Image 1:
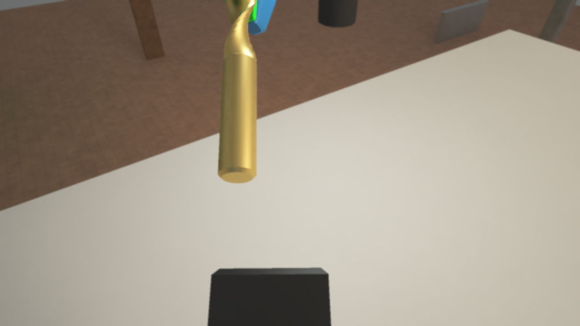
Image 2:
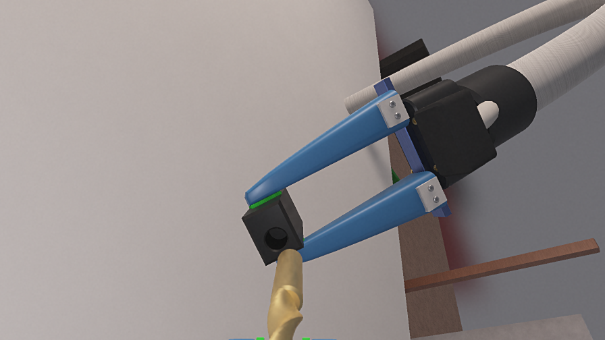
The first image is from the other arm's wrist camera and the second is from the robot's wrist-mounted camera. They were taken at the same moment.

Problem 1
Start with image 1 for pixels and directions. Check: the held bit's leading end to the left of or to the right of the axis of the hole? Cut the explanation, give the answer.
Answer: left
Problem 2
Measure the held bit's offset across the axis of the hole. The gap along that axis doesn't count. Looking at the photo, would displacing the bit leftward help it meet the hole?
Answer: No
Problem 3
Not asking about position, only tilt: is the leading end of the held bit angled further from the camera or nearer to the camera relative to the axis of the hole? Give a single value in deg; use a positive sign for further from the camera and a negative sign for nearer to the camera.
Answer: -1.1
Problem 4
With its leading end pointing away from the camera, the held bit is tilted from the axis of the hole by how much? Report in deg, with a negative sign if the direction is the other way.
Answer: -1.1
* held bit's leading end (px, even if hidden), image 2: [290, 260]
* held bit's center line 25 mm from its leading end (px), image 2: [288, 283]
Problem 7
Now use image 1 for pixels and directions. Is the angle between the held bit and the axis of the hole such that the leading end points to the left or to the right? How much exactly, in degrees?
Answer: 1.6° right
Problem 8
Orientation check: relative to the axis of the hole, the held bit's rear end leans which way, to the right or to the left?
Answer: left
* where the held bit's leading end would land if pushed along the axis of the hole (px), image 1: [232, 269]
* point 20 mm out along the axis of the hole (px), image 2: [273, 250]
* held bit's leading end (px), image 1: [237, 178]
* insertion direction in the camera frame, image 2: [-0.01, -0.06, 1.00]
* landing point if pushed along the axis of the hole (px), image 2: [291, 245]
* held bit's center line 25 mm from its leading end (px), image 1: [239, 102]
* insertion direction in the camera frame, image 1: [0.01, 0.92, -0.38]
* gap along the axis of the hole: 25 mm
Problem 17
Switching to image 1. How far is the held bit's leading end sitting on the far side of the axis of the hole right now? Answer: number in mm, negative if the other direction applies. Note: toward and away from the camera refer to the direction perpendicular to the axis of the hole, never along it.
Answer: -5
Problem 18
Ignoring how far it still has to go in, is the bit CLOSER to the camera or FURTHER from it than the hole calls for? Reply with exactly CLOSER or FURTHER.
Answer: CLOSER
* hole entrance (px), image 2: [276, 239]
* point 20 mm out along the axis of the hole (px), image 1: [259, 199]
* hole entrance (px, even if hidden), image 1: [258, 271]
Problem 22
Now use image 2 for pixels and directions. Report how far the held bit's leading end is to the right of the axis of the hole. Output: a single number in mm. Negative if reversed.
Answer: +8
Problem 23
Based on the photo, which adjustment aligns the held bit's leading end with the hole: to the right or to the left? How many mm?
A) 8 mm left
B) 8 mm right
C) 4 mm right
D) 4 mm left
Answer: A
